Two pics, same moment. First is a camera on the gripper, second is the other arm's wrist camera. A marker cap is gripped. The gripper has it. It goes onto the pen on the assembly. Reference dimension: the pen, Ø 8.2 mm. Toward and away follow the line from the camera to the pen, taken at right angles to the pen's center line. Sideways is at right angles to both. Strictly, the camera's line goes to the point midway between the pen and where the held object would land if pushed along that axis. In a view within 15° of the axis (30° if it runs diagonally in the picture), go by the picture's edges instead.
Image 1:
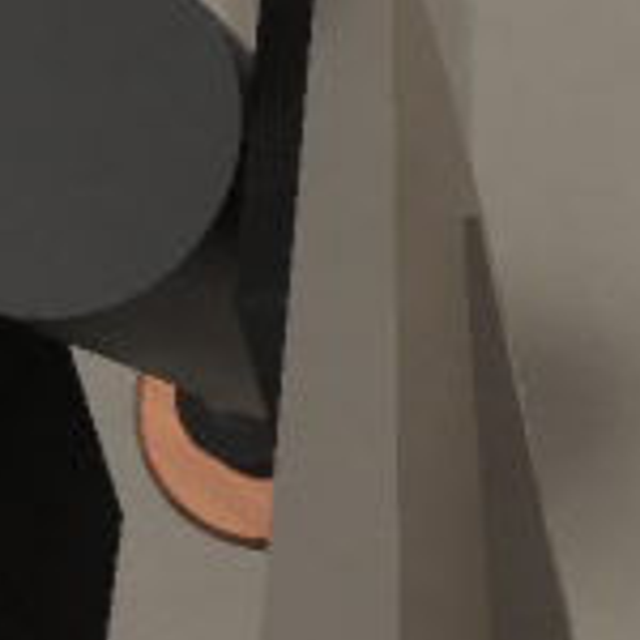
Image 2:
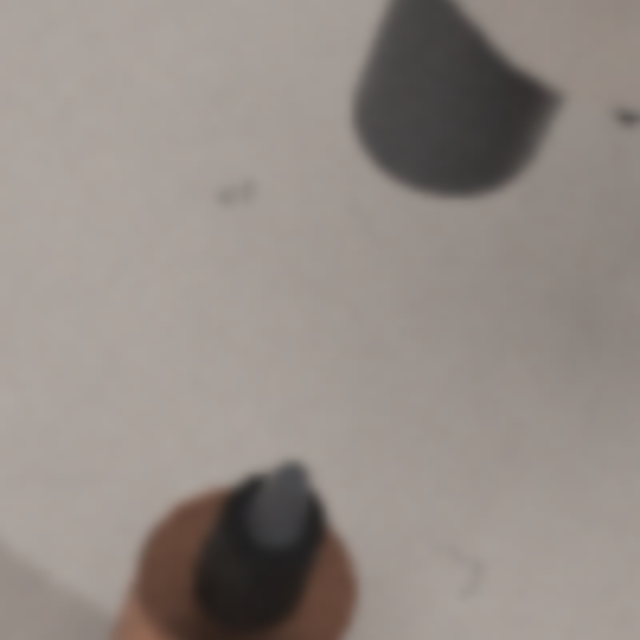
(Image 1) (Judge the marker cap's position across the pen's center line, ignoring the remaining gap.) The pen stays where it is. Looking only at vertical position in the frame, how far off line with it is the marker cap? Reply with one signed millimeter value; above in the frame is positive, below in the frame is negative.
+2.0 mm
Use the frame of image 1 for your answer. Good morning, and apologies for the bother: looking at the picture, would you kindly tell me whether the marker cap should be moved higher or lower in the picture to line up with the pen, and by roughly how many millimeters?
Lower, by 2.0 mm
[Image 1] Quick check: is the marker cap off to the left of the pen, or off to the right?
It's off to the right.
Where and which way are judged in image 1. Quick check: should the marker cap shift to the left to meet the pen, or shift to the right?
It should shift to the left.
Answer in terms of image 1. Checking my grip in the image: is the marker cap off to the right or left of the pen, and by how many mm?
Right, 8.0 mm
